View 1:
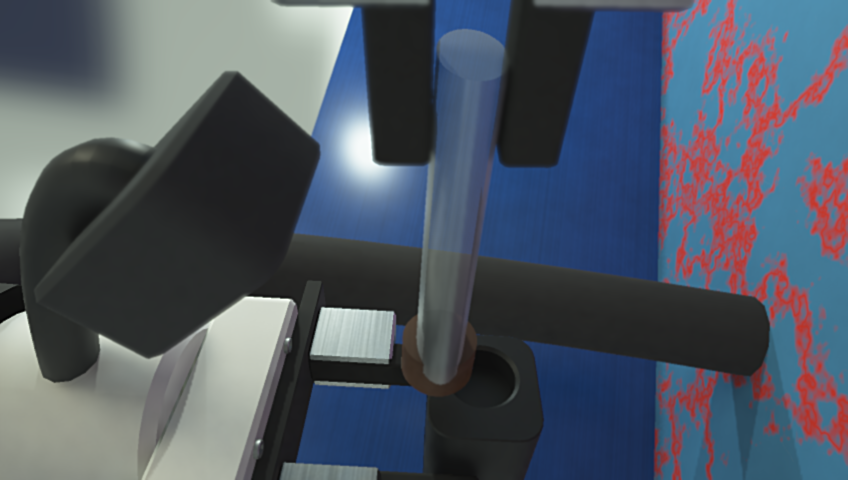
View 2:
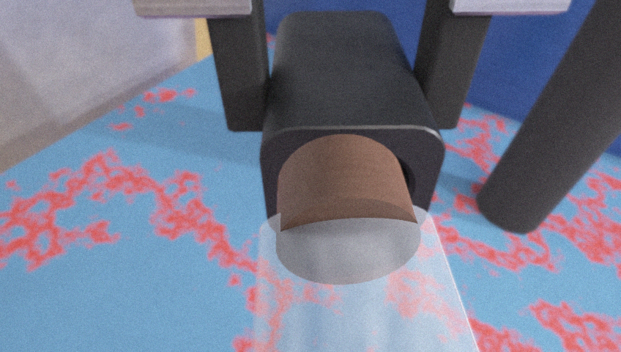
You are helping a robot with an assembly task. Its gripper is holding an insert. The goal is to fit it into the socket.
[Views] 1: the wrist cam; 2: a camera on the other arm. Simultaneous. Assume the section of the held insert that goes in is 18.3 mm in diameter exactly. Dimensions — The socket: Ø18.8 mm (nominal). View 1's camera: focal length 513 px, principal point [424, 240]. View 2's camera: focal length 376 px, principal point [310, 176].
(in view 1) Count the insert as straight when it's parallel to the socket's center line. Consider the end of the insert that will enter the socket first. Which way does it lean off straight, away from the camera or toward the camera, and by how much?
Toward the camera, 2°
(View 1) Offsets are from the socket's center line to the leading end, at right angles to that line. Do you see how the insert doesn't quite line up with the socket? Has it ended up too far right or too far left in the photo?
It's ended up too far left.
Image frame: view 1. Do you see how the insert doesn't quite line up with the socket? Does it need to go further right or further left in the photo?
It needs to go further right.
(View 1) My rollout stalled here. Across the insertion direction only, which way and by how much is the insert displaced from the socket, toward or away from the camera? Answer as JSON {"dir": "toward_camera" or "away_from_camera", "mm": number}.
{"dir": "toward_camera", "mm": 7.4}
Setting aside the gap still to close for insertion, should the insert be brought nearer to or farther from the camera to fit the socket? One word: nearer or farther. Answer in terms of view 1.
farther
